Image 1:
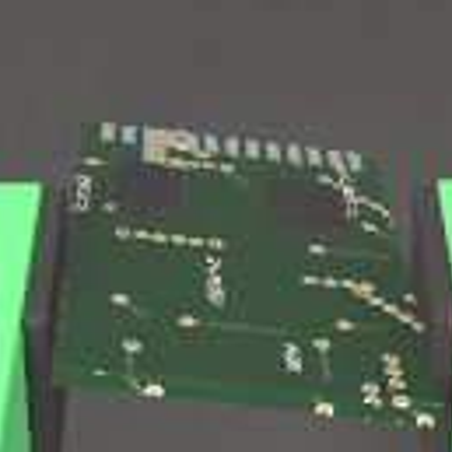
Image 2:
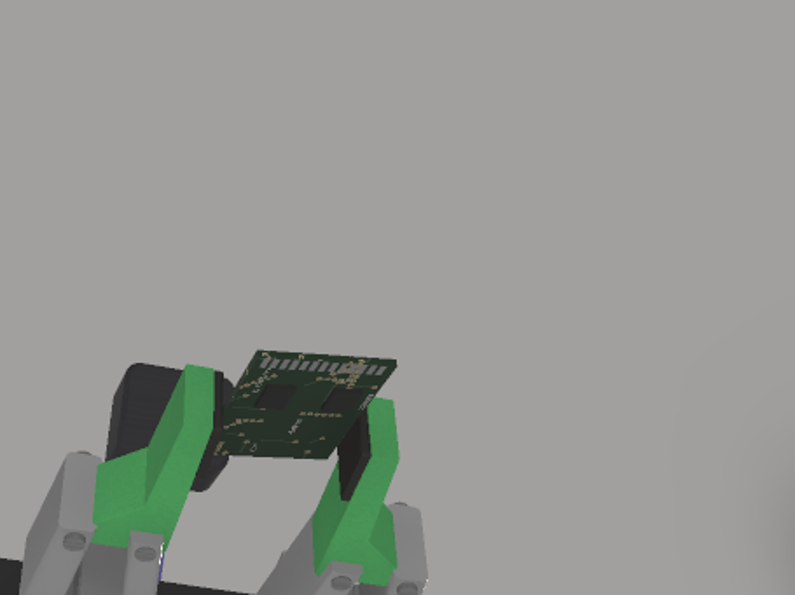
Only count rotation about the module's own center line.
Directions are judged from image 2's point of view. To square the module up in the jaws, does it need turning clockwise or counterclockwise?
Clockwise

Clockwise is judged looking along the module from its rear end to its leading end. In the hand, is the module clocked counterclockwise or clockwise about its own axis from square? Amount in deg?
Clockwise, 8.7°
